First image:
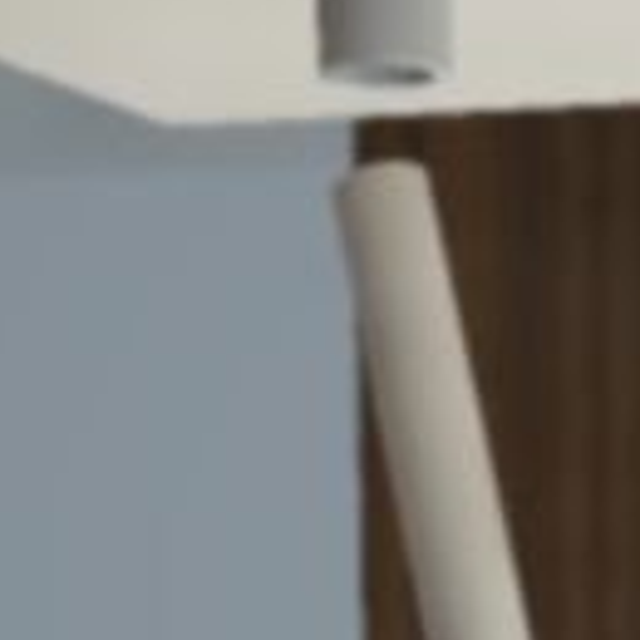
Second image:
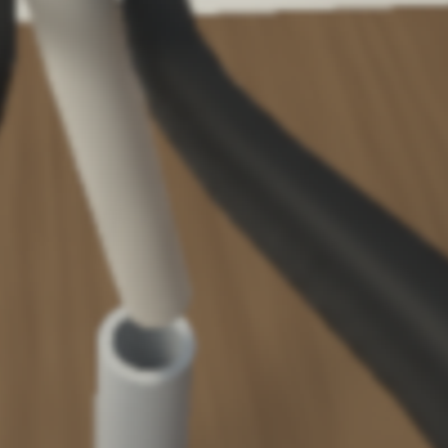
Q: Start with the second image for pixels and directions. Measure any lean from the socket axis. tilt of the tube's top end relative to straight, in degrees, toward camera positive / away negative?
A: +13.7°
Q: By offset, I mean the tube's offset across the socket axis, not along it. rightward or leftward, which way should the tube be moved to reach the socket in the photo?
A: leftward
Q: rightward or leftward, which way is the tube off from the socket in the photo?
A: rightward
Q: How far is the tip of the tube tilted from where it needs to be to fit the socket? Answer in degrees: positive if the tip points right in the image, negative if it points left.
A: +10.1°
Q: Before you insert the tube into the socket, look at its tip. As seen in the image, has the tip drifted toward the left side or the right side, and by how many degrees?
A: The right side, 10.1 degrees
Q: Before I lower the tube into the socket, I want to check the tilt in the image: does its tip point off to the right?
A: Yes
